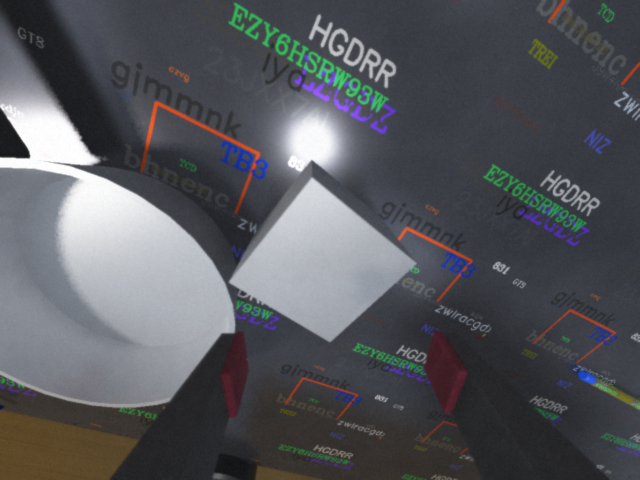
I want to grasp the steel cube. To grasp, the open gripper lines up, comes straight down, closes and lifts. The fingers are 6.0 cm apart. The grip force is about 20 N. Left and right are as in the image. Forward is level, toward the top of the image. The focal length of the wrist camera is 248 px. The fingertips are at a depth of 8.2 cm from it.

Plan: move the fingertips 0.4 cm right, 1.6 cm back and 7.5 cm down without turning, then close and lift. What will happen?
A finger hits the steel cube on the way in.
